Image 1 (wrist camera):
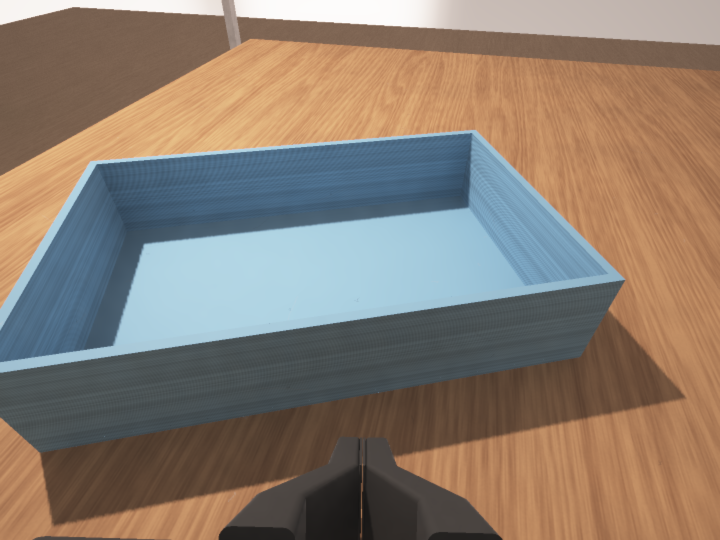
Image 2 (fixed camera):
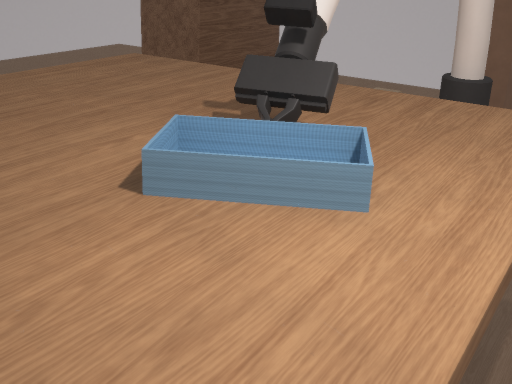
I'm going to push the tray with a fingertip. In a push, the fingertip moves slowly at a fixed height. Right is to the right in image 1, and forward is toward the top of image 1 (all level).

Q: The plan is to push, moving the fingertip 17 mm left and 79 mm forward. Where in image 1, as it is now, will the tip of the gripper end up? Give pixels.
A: (322, 290)

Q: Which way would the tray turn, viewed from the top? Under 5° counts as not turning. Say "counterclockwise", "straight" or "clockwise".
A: straight
